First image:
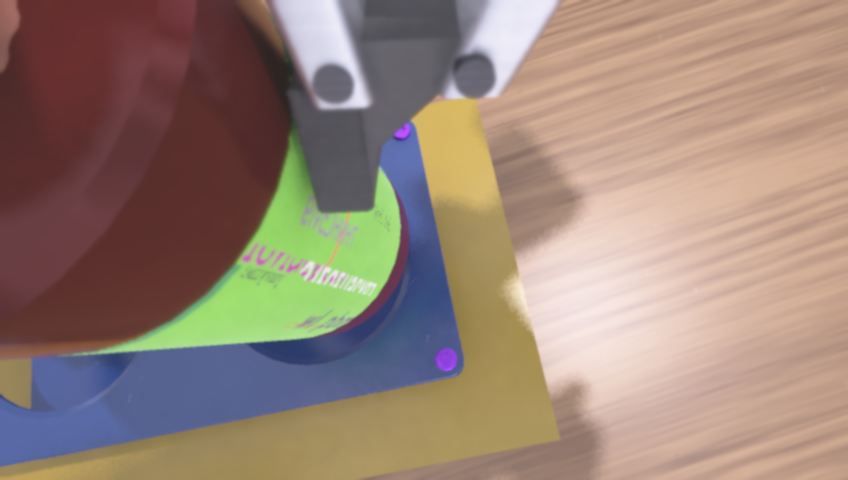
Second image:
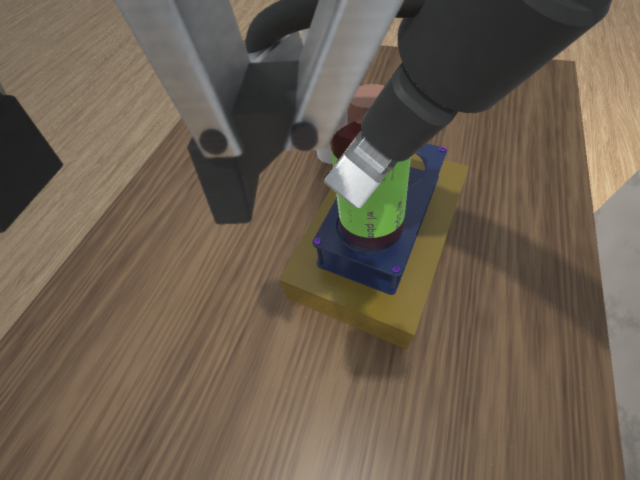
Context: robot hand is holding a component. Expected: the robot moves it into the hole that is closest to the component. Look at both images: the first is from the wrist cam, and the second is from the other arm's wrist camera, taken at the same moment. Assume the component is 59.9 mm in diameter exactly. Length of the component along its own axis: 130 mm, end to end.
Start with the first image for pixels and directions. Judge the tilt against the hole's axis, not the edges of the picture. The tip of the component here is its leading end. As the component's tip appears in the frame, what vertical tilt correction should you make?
Tip tilted down
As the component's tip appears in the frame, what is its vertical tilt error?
Tip tilted up
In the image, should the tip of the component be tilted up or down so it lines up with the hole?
down
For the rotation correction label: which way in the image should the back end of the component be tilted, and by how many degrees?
Right, 3°
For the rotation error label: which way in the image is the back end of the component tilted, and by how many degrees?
Left, 3°
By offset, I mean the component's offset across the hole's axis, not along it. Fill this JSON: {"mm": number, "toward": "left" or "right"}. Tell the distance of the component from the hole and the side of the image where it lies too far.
{"mm": 4, "toward": "right"}
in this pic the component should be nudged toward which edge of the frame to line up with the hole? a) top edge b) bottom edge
b
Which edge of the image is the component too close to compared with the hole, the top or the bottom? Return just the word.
top
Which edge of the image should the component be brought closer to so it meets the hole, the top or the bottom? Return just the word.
bottom
